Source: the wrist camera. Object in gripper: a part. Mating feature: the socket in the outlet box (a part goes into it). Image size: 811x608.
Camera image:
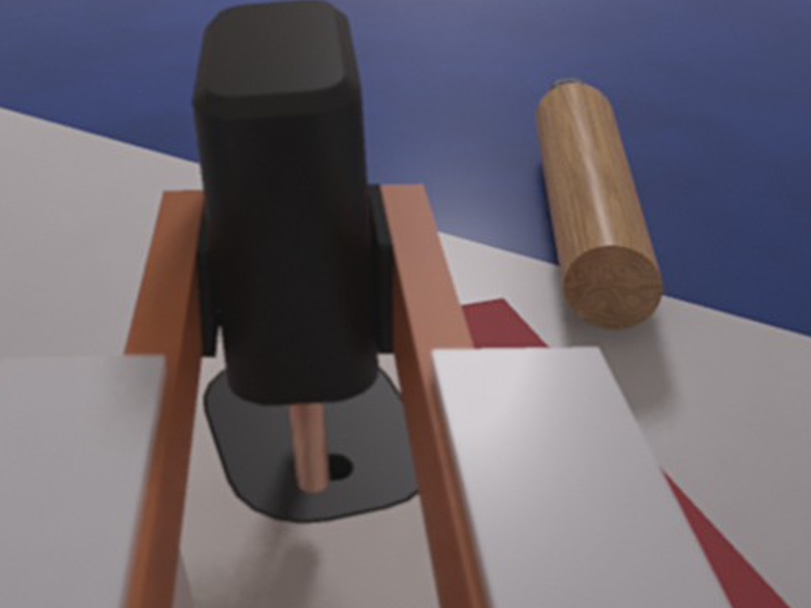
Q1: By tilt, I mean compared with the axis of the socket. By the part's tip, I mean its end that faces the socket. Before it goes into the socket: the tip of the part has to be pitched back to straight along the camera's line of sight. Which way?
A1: Toward the lens

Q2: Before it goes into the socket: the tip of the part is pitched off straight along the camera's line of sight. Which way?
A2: Away from the lens

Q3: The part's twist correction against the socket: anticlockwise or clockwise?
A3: The twist correction is anticlockwise.

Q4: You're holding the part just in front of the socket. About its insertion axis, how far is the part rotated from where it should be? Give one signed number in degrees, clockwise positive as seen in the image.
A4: +16°

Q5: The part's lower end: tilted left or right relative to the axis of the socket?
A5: right

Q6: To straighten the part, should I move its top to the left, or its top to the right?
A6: Top to the right

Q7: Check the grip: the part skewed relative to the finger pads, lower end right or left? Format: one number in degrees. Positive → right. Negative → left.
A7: 3

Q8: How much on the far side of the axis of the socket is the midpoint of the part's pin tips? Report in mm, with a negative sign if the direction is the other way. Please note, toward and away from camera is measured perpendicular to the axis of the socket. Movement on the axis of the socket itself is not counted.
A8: -8.4

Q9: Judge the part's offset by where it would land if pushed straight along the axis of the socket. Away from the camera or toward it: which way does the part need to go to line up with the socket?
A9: away

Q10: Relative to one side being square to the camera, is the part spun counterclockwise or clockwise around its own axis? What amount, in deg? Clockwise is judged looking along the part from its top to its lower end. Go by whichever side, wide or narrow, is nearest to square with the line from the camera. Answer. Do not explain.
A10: clockwise, 2°

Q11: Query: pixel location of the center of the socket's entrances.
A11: (313, 424)

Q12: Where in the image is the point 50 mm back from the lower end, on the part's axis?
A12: (281, 113)

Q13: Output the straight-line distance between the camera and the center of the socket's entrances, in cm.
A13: 16.7 cm

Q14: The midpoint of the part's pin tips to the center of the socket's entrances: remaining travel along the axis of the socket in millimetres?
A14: 5.5 mm

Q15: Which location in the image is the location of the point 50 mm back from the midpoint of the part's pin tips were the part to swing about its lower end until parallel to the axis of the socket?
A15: (307, 100)

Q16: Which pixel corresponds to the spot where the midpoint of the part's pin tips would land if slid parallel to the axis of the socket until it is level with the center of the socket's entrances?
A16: (311, 463)
